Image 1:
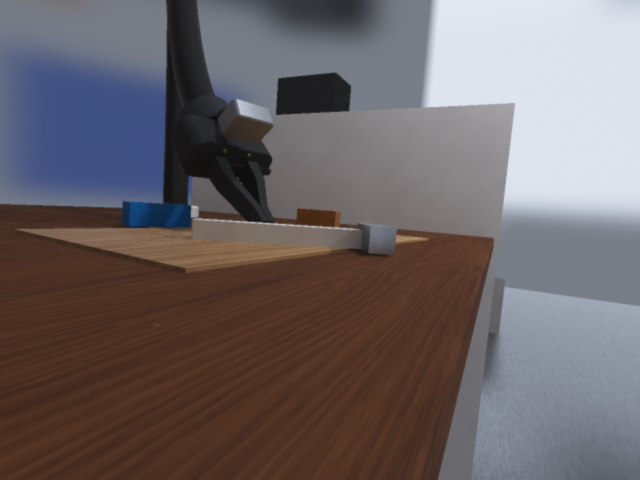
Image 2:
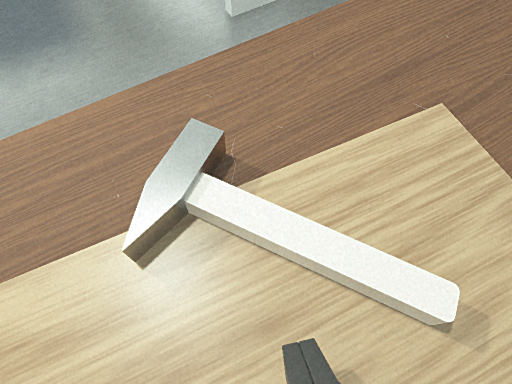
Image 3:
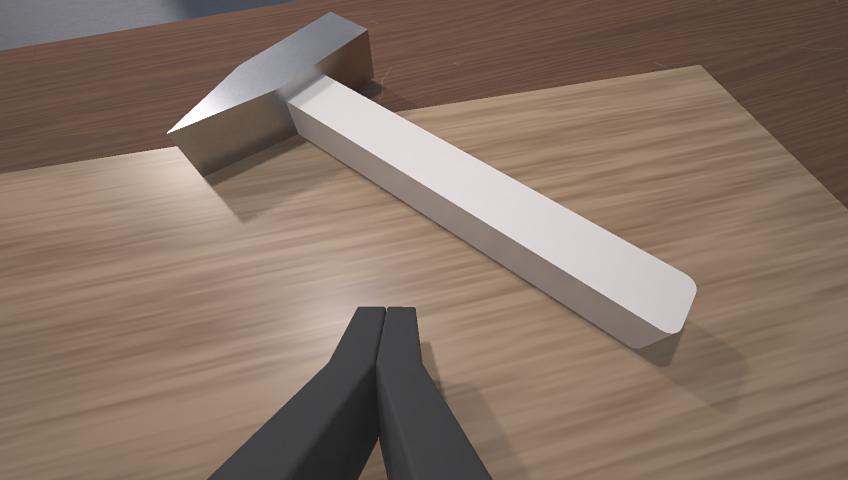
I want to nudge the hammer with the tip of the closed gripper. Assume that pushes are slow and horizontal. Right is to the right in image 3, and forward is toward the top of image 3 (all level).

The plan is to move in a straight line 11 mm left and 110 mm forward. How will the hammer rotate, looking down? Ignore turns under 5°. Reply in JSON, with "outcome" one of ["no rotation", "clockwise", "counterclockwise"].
{"outcome": "counterclockwise"}
